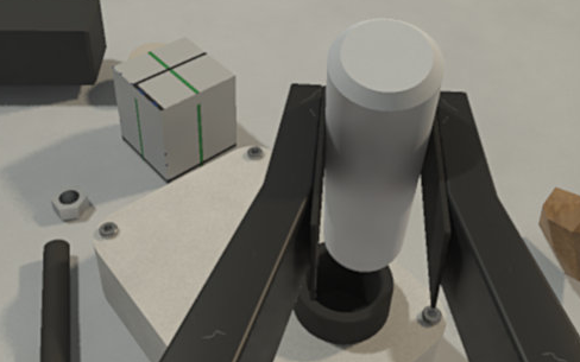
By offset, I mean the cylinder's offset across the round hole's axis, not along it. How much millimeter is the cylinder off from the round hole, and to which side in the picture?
3 mm to the right
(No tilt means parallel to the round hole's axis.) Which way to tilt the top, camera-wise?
Away from the camera.
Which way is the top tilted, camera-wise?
Toward the camera.
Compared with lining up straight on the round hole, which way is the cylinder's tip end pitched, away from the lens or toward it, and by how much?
Away from the lens, 16°
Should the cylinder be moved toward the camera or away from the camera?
away from the camera
